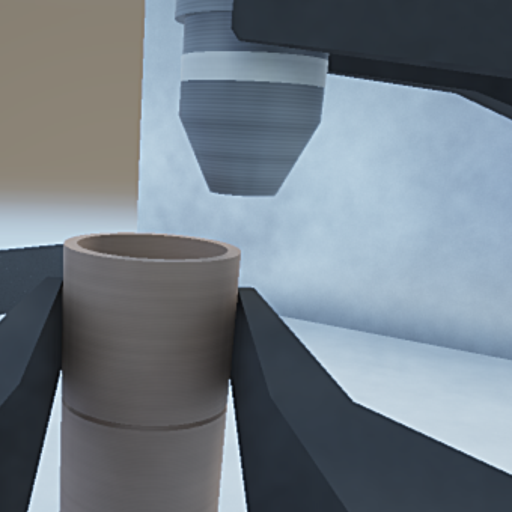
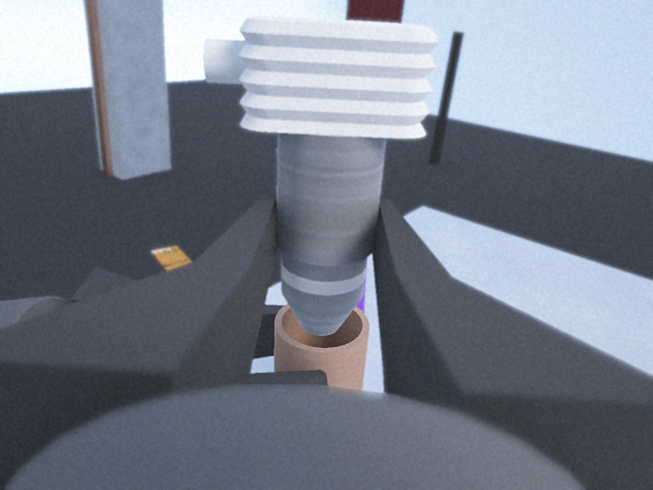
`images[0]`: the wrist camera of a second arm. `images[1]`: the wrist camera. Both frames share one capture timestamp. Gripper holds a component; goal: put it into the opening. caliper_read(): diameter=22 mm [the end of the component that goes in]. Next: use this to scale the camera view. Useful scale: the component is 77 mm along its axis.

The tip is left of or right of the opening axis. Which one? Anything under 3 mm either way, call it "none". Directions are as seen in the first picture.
Right

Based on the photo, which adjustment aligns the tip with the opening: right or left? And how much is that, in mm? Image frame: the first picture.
14.0 mm left

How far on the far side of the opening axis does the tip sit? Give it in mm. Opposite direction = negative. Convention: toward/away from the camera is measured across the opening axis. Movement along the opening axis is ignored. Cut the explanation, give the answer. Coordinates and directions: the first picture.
-0.5

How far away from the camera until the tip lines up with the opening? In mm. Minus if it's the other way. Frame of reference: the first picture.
0.5
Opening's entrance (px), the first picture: [152, 245]
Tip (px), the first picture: [242, 193]
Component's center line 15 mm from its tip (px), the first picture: [251, 94]
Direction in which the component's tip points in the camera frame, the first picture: [-0.05, 0.95, 0.29]
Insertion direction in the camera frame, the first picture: [-0.05, 0.95, 0.29]
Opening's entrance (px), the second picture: [322, 322]
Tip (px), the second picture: [320, 323]
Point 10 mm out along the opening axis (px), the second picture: [323, 294]
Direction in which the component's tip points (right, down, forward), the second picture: [-0.05, 0.90, 0.43]
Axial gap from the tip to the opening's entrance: 9.4 mm
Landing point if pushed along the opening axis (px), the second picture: [318, 351]
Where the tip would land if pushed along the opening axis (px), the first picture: [237, 251]

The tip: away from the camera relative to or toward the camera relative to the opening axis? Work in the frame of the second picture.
Toward
